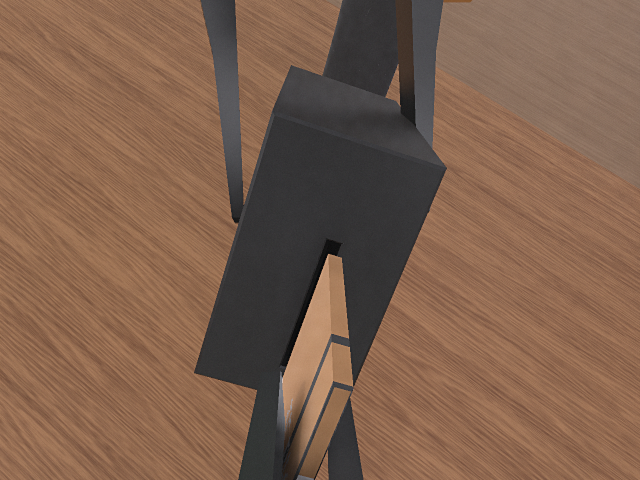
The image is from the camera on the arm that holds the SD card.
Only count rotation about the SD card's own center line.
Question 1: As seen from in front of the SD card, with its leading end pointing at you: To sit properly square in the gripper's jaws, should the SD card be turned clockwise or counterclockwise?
clockwise
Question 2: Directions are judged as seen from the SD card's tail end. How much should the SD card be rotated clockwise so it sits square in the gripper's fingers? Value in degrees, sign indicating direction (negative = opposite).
-20
